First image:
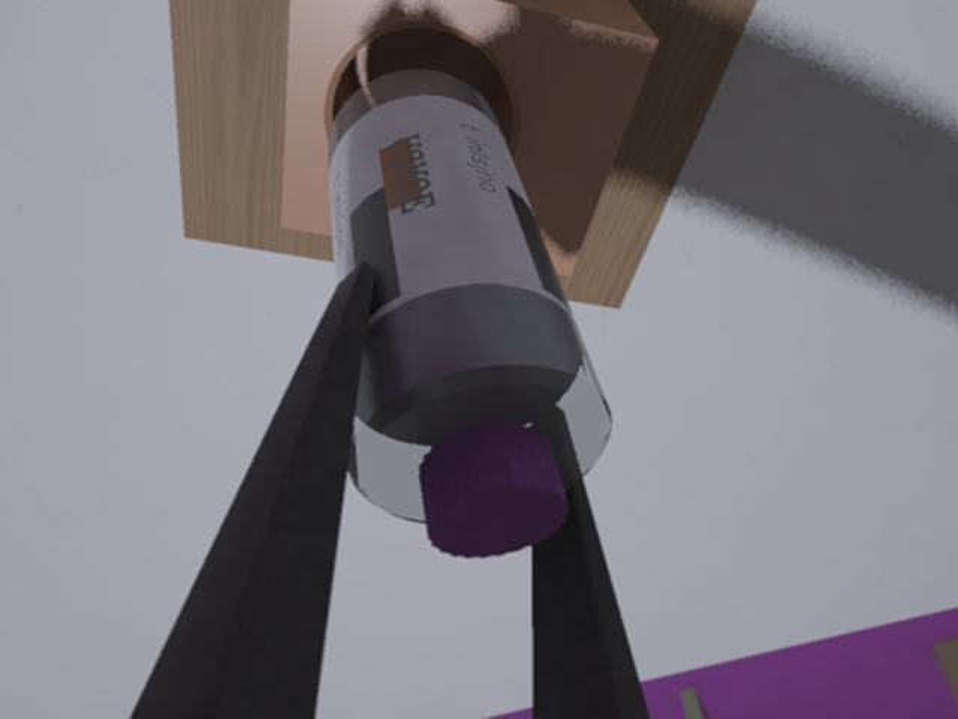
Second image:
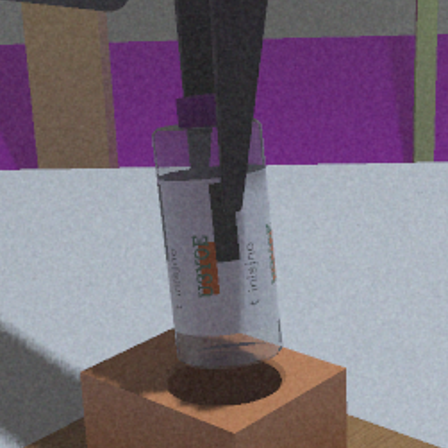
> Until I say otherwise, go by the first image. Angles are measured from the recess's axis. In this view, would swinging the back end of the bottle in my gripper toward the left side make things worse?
No

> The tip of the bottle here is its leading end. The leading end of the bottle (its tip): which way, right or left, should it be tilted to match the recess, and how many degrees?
Right, 9.0°

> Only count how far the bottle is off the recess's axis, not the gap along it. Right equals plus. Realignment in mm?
1.8 mm

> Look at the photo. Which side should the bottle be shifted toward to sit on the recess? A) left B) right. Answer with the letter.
B

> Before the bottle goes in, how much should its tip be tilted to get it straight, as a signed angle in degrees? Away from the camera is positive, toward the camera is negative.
+6.3°

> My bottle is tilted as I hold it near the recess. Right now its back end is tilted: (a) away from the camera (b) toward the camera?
a

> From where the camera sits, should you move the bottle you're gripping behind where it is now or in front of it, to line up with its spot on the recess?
In front

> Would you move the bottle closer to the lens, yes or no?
Yes
